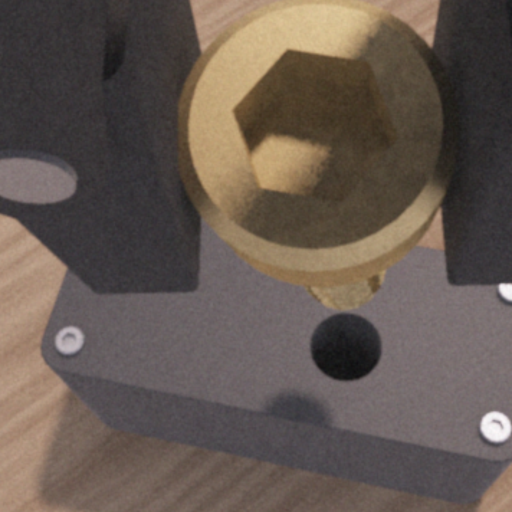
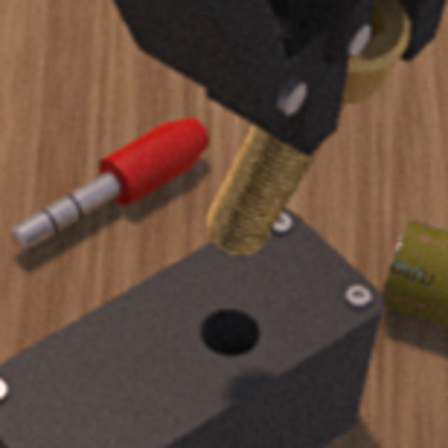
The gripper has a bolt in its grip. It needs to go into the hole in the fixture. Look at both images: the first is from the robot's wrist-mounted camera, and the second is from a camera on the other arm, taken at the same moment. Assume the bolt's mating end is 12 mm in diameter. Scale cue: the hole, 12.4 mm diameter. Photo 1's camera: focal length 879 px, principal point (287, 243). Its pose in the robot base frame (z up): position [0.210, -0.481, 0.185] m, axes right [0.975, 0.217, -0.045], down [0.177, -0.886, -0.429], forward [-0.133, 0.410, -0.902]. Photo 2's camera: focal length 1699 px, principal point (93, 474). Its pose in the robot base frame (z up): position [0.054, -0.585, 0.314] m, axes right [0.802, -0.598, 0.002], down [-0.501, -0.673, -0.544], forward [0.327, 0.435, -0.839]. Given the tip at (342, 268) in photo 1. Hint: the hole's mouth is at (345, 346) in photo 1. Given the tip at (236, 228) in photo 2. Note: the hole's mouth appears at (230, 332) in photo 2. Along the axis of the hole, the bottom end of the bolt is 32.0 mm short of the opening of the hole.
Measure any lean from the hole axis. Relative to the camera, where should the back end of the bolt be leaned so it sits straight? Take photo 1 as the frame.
Away from the camera

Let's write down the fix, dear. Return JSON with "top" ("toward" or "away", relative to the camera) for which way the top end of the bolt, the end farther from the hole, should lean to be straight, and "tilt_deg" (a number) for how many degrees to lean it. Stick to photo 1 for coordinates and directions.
{"top": "away", "tilt_deg": 16}

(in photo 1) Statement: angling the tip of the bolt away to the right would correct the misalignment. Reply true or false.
false

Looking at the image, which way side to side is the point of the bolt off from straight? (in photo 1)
Right

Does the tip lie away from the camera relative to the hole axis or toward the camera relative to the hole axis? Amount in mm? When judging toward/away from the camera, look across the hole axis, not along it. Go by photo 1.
away, 0.6 mm
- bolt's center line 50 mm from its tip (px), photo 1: (326, 186)
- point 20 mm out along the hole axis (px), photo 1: (347, 303)
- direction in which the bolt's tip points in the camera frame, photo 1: [0.09, 0.16, 0.98]
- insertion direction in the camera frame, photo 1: [0.05, 0.43, 0.90]
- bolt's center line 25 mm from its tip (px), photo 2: (273, 160)
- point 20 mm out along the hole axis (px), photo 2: (237, 268)
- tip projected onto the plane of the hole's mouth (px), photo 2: (224, 333)
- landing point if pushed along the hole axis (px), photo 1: (340, 343)

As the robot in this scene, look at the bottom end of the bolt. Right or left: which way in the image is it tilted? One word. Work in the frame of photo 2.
left

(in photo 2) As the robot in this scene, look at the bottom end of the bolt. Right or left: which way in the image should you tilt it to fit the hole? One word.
right
